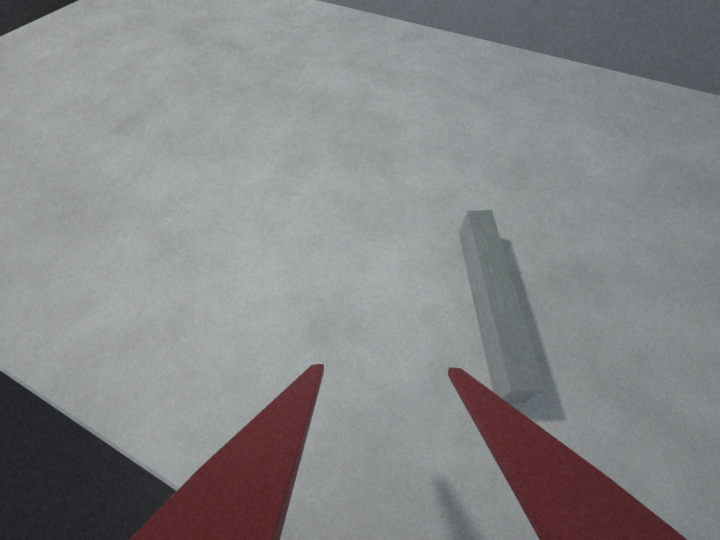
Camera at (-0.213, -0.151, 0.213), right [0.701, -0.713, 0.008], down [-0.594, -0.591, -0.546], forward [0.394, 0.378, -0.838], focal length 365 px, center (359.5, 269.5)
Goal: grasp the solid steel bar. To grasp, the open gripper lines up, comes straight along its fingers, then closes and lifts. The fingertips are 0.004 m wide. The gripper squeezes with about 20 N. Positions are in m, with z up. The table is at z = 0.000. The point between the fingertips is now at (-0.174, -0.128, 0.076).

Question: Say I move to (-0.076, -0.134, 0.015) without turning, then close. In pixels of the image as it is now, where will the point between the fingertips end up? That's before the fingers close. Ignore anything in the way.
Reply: (492, 296)

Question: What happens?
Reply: It's held firmly, and lifts cleanly.

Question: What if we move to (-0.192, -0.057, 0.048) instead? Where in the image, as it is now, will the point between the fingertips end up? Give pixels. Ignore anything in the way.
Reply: (251, 313)

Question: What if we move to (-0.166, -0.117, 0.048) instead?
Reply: (374, 359)
